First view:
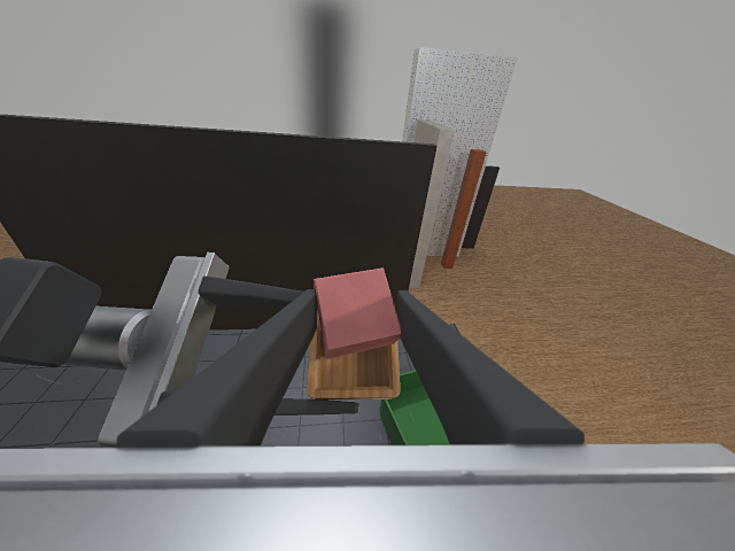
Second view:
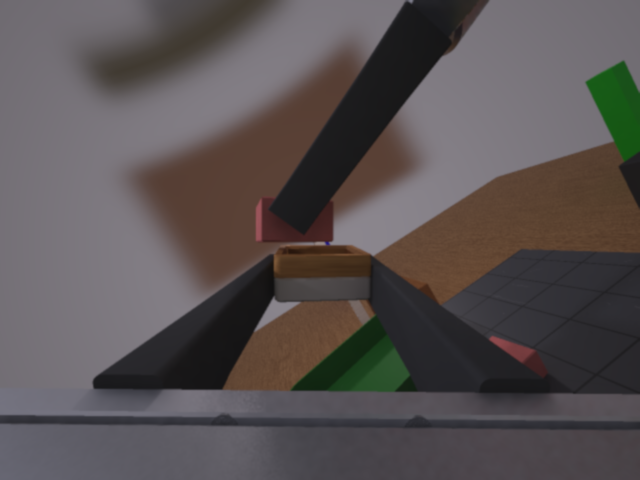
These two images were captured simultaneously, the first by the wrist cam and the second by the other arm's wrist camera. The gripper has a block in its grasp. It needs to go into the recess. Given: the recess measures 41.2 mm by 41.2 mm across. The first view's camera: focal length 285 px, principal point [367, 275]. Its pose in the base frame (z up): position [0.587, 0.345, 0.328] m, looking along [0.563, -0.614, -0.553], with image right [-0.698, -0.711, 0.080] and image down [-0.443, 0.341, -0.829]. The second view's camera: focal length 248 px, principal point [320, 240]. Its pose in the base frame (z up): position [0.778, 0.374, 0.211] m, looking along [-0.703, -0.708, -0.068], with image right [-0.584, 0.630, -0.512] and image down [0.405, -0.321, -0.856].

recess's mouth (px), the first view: [354, 349]
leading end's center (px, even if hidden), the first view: [353, 318]
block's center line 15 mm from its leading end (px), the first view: [355, 311]
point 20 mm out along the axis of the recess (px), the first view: [354, 342]
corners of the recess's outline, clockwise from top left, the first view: [321, 316], [386, 316], [389, 386], [317, 386]
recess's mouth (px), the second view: [319, 249]
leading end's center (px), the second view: [291, 242]
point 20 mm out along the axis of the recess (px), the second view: [319, 217]
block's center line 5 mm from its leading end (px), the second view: [291, 234]
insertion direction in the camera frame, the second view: [0.00, 1.00, 0.08]
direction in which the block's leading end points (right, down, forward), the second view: [0.00, 1.00, -0.01]
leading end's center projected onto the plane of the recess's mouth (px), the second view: [291, 249]
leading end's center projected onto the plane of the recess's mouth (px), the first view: [353, 321]
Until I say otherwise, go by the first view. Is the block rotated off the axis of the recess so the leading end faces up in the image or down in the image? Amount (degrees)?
0°
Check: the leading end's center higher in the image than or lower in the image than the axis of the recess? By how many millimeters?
higher, 18 mm
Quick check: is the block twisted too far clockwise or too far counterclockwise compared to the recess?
counterclockwise
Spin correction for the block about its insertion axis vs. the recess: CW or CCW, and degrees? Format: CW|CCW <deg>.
CW 13
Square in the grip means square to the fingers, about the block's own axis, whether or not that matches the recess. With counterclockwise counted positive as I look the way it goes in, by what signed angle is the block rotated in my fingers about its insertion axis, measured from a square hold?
14°
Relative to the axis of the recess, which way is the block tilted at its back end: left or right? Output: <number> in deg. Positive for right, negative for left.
6
